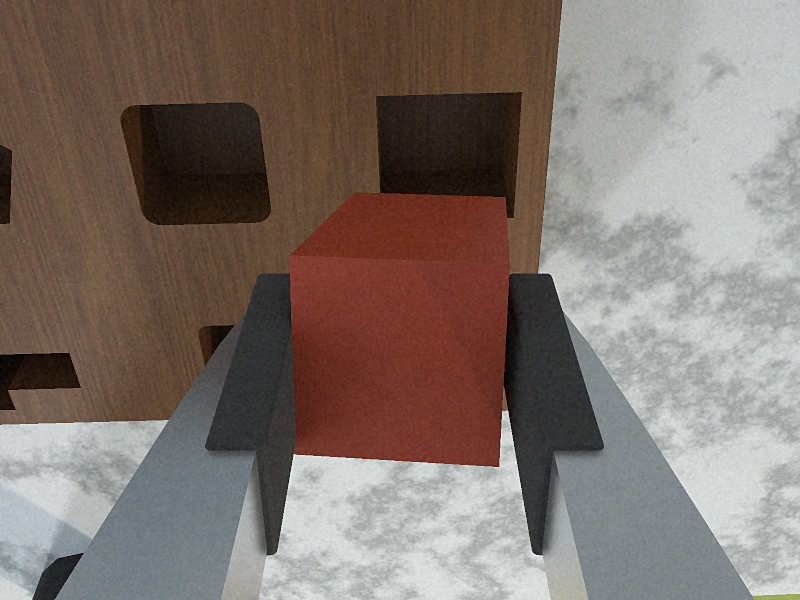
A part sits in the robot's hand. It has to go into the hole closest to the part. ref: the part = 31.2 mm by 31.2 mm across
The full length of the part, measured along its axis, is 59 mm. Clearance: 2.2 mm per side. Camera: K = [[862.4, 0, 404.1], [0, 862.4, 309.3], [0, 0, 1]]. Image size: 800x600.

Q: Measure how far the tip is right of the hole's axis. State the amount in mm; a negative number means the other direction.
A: -7

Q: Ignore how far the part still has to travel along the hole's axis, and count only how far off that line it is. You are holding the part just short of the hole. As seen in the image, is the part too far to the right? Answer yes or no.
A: No

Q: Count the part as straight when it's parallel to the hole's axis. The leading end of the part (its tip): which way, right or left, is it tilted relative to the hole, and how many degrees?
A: Right, 4.6°

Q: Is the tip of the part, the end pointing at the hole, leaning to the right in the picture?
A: Yes

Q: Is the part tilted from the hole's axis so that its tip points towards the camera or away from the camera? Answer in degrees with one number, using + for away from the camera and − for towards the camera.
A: 21.4

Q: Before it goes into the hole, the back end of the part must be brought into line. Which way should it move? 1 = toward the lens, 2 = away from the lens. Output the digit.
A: 2
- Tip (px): [427, 268]
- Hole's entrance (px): [448, 159]
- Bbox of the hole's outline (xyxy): [375, 92, 522, 221]
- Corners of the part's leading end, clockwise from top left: [354, 192], [505, 197], [498, 341], [354, 334]
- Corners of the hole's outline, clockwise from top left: [375, 96], [522, 92], [513, 217], [381, 221]
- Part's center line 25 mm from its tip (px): [417, 300]
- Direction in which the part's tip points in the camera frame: [0.10, -0.28, 0.95]
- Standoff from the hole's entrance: 48 mm
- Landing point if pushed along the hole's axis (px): [420, 161]
